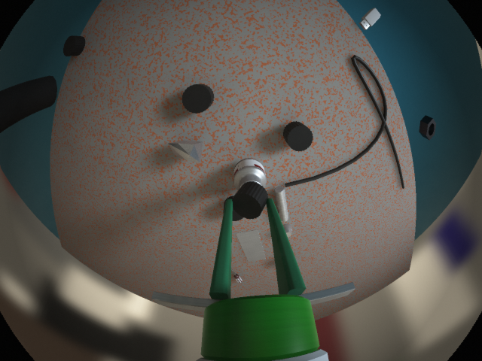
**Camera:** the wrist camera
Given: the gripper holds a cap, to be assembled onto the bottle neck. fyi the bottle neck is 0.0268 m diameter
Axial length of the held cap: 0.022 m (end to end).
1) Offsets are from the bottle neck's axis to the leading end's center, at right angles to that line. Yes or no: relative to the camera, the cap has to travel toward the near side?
No

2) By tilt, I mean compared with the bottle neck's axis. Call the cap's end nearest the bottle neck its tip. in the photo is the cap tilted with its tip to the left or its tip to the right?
right

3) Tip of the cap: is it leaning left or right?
Right.

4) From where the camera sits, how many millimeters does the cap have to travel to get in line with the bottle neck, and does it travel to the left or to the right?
2.6 mm, to the left

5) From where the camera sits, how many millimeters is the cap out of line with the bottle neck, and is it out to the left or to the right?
2.6 mm, to the right

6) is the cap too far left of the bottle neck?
no
